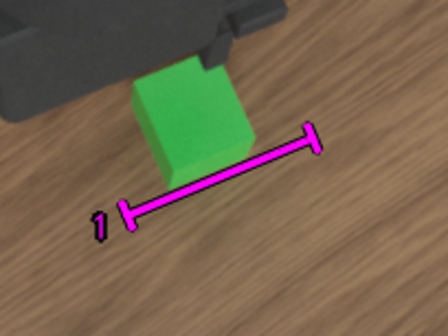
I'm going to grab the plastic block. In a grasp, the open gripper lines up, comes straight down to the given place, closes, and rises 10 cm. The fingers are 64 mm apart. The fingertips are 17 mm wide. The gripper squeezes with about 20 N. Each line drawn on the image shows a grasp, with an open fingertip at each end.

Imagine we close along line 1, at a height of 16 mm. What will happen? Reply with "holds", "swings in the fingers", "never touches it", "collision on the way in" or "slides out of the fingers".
holds
